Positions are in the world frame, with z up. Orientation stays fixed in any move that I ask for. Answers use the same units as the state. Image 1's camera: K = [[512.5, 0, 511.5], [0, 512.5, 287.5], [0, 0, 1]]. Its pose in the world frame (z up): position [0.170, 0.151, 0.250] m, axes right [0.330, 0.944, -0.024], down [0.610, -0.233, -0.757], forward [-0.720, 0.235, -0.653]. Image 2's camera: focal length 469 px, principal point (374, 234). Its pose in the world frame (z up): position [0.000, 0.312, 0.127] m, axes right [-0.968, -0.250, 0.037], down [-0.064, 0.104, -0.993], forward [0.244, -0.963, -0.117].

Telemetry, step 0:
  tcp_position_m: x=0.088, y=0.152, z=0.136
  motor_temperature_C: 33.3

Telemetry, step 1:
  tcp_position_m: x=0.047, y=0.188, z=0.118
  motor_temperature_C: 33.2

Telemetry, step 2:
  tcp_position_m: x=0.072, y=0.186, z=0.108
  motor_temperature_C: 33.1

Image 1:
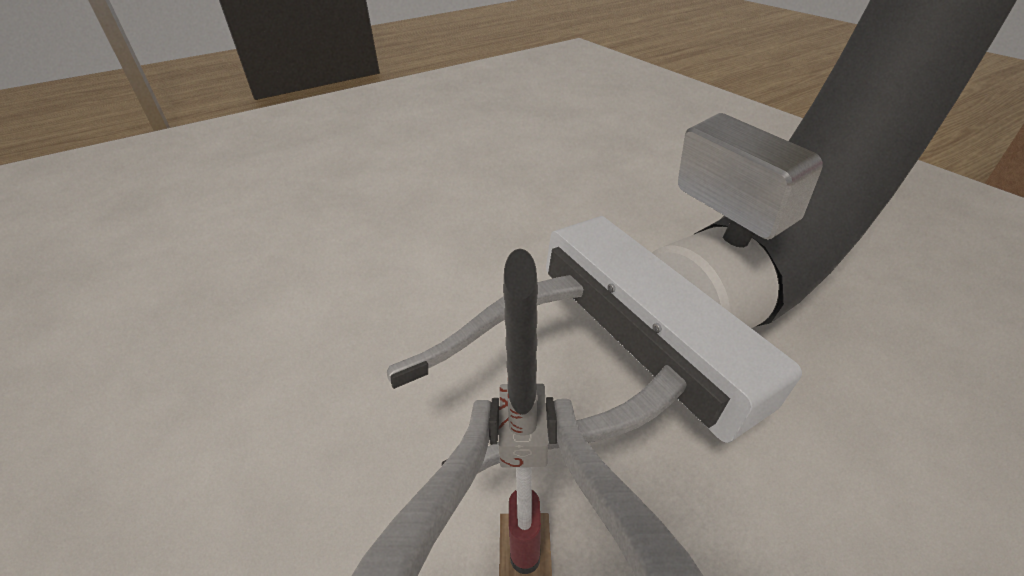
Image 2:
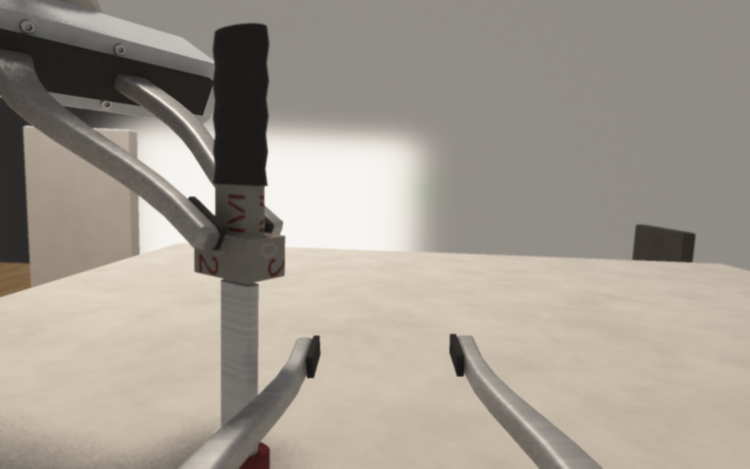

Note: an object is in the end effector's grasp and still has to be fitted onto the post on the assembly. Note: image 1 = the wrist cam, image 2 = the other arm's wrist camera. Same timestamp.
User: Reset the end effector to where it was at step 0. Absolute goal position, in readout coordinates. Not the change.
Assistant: x=0.088, y=0.152, z=0.136

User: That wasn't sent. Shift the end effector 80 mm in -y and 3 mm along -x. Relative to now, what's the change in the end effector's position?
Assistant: x=-0.003, y=-0.080, z=0.000
